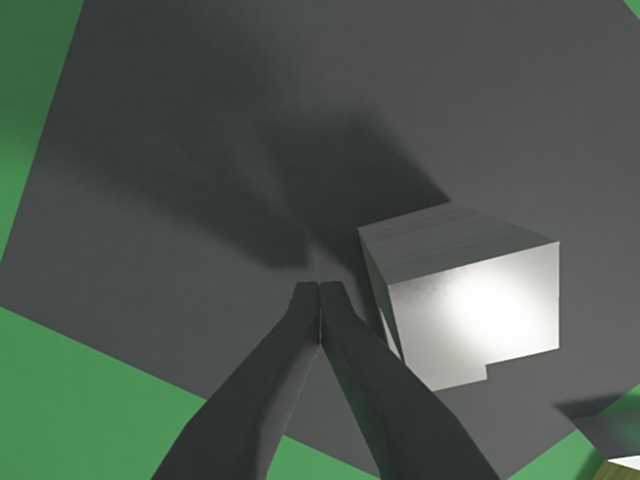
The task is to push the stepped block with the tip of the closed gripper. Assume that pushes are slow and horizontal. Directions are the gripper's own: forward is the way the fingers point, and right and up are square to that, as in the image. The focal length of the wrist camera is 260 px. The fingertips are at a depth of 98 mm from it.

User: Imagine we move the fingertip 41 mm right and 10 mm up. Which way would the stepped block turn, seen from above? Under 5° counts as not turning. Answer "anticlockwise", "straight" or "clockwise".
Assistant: clockwise

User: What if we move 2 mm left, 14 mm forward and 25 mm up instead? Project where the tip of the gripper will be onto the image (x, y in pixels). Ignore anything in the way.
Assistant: (313, 223)

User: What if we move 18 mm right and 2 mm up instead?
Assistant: (367, 292)
